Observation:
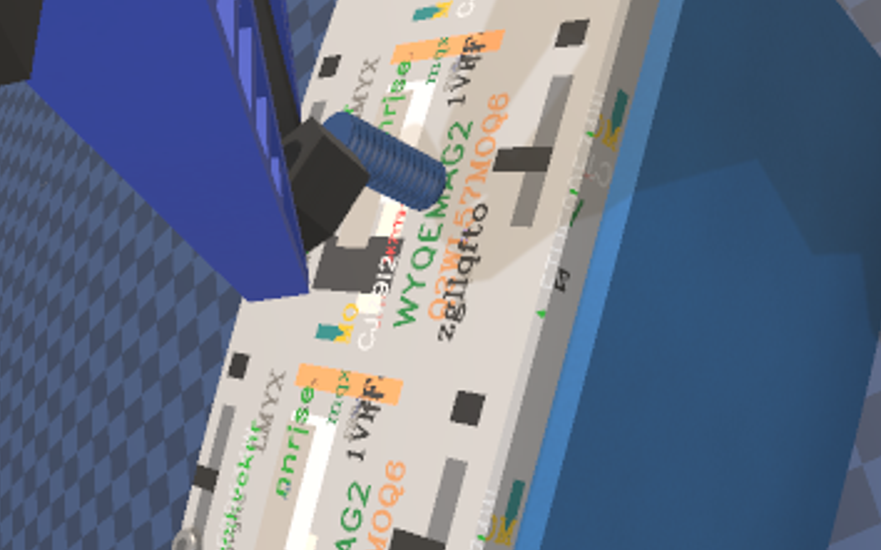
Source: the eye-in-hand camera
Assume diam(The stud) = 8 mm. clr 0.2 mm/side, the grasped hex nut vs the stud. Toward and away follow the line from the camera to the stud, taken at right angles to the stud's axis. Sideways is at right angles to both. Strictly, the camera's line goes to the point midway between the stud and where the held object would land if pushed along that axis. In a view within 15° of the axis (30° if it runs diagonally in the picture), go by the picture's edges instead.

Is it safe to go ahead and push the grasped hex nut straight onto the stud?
Not yet. Tilt the grasped hex nut's rear end 14.1° down in the image and 14.4° towards the camera, pivoting on its leading end. Shift the grasped hex nut 0.008 m up in the image and 0.029 m away from the camera. Then push it straight on.

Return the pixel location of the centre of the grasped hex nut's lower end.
(321, 212)

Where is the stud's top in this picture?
(331, 136)

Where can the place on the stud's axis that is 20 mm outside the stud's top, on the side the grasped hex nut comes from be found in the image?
(209, 76)

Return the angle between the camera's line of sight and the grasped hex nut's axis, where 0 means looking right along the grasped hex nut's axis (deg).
70.0°

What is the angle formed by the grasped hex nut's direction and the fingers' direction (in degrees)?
43.4°

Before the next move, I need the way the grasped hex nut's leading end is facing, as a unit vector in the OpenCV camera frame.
[0.63, 0.47, 0.62]

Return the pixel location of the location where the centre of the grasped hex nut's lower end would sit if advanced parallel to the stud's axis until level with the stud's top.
(429, 261)

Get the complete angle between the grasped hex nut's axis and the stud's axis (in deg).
20.1°
